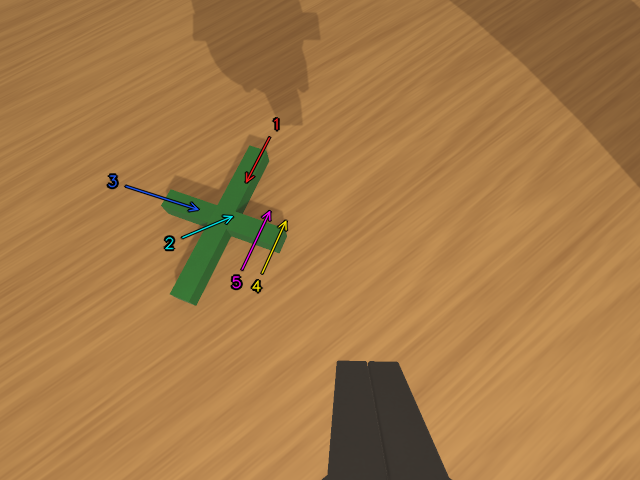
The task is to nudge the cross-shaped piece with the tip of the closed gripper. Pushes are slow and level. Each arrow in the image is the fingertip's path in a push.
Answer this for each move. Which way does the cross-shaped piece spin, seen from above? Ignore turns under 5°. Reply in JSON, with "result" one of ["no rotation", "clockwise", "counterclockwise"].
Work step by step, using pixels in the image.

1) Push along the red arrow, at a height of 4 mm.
Center of mass: (224, 220)
Path: (269, 137) to (246, 181)
The line of the push goes through the center of mass.
That leaves almost no lever to turn it.
Answer: {"result": "no rotation"}
